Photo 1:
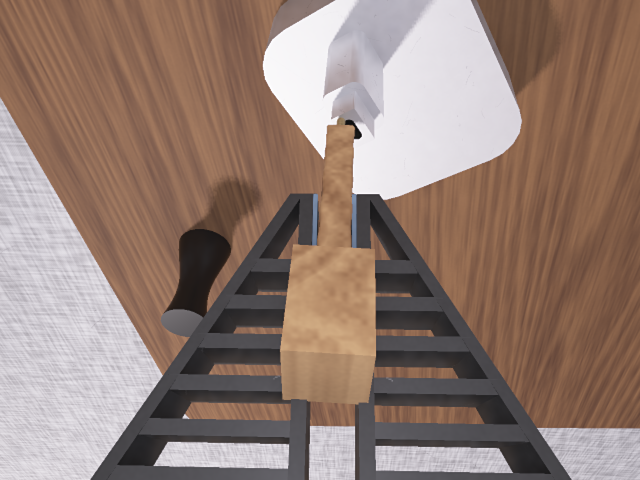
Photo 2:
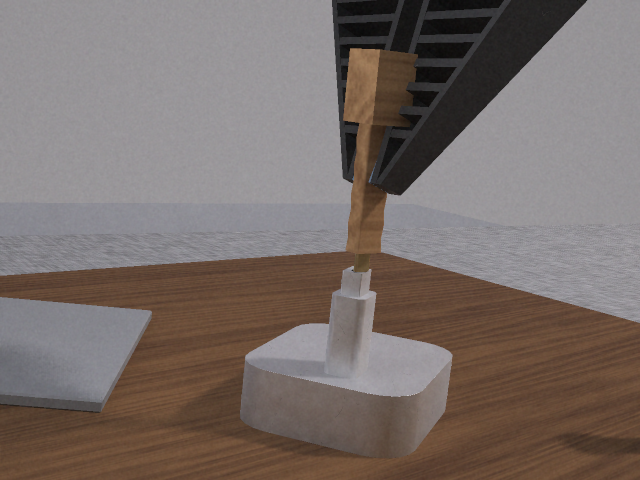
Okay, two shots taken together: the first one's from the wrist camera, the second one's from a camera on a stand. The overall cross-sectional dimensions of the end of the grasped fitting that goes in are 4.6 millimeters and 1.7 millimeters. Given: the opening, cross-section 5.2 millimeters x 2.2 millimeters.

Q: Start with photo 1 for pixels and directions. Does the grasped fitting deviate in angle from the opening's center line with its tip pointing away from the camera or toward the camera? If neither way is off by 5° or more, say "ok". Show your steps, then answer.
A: Tip at [340, 126]
50 mm back along its center line: [328, 341]
If it were straight, that would be at [326, 342]
The difference has a component of 1.8 px toward the camera
At about 4.09 px/mm, that's 1.8 / 4.09 = 0.4 mm
Its back end leans asin(0.4 / 50) = 0° that way
Answer: ok
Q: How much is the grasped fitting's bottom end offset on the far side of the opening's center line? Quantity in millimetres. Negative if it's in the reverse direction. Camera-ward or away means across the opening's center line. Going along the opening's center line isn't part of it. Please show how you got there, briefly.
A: Photo 1: tip at [340, 126], opening at [352, 129]
Photo 2: tip at [361, 271], opening at [357, 269]
Let g be the gap along the axis, d the offset away from photo 1's camera, and s the offset to the right in photo 1
s ≈ -2.4 mm
In photo 1 it looks -0.5 mm out along the axis: 0.59 g + 0.81 d + 0.01 s = -0.5
In photo 2 it looks -0.2 mm out along the axis: 0.98 g + 0.12 d + 0.15 s = -0.2
Solving: g = 0.3 mm, d = -0.8 mm
Answer: -0.8
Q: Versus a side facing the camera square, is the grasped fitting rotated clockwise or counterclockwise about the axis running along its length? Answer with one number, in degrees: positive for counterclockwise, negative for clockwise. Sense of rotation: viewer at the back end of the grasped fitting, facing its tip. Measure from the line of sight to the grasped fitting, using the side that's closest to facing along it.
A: 0
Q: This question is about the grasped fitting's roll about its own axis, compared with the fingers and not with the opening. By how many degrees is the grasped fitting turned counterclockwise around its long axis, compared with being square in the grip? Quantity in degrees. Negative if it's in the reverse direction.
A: -2
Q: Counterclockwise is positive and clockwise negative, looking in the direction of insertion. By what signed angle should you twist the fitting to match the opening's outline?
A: +33°
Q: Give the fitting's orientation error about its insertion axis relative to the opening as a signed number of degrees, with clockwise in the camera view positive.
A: 33°
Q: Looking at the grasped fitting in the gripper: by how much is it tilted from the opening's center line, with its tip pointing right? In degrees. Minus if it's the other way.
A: 0
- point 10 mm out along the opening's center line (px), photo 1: [351, 162]
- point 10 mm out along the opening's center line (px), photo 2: [361, 232]
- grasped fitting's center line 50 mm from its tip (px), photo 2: [381, 75]
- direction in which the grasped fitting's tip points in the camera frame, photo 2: [-0.09, 0.98, 0.17]
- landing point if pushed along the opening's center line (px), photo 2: [361, 272]
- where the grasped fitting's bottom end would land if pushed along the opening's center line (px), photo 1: [340, 126]
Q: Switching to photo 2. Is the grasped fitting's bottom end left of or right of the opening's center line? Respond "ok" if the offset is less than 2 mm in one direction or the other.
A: ok
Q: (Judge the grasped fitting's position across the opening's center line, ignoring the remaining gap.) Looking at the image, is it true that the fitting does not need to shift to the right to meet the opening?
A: Yes
